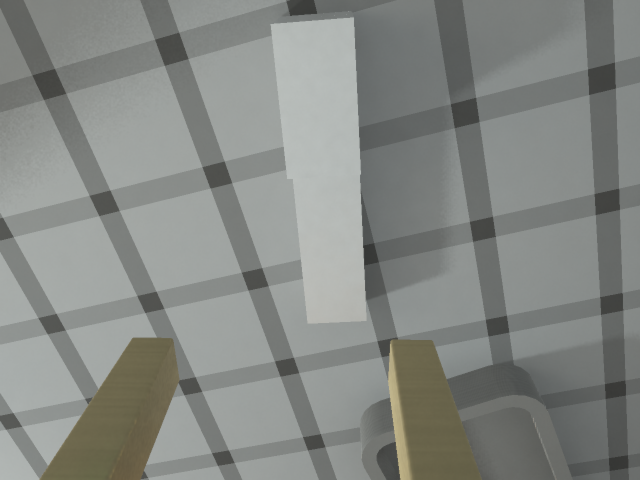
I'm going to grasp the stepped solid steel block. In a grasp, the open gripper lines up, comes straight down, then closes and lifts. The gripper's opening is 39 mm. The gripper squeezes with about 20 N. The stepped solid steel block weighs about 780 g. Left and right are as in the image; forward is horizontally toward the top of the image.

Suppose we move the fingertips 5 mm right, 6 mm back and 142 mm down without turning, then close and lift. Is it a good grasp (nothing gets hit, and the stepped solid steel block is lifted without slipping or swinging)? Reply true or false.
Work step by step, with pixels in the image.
Open fingertips: [279, 159] and [372, 159]
Their height above the table: 15 mm
Way in: clear.
The fingers overlap it by 23 mm from their tips.
Width at the pads: 28 mm
Once gripped, the pads press on it head-on.
Weight: about 780 g
Center of mass: [325, 158], 1 mm horizontally from the middle of where it's gripped
The pads can hold that.
Answer: true

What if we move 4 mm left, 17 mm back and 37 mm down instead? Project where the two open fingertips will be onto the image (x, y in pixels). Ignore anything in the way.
[206, 323] and [358, 324]

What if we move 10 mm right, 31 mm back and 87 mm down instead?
[279, 273] and [391, 274]

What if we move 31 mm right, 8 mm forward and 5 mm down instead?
[343, 313] and [557, 315]

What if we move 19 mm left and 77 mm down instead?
[181, 202] and [306, 202]
